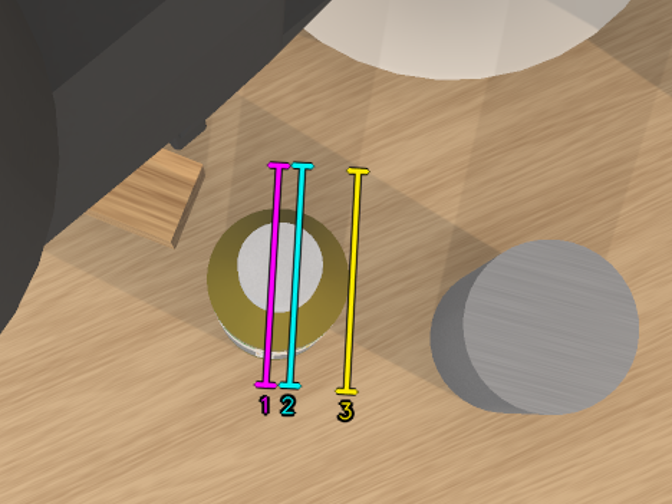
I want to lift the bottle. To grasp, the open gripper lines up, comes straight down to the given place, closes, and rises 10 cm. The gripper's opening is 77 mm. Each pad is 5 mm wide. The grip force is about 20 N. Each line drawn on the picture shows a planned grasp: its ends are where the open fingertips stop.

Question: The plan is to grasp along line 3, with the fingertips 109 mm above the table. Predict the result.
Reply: The fingers miss it, and close on air.
